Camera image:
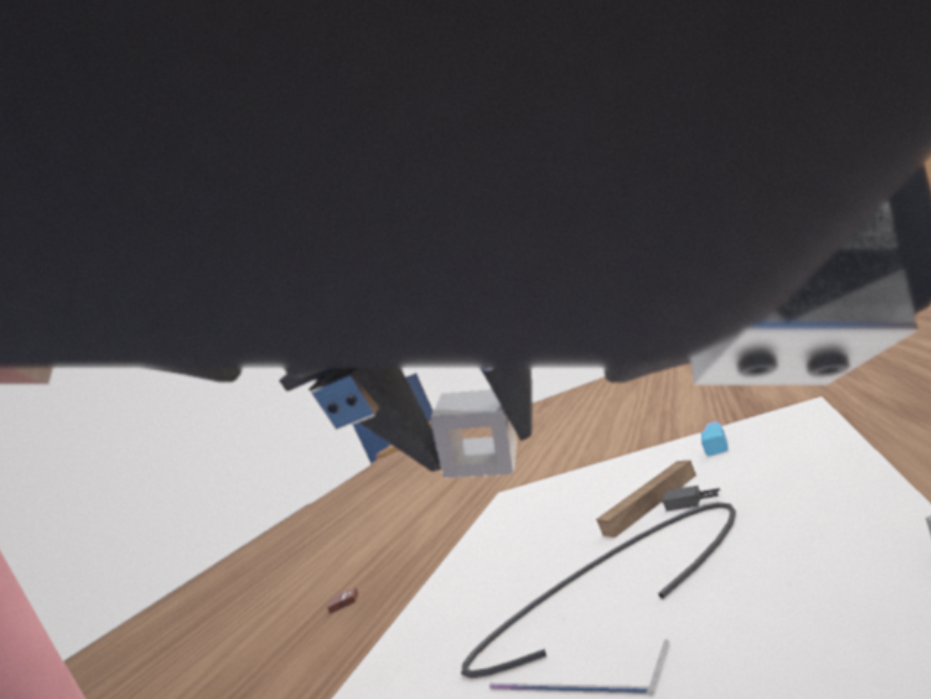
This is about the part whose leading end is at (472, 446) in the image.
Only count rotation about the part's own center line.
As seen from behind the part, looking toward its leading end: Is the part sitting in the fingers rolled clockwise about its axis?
no
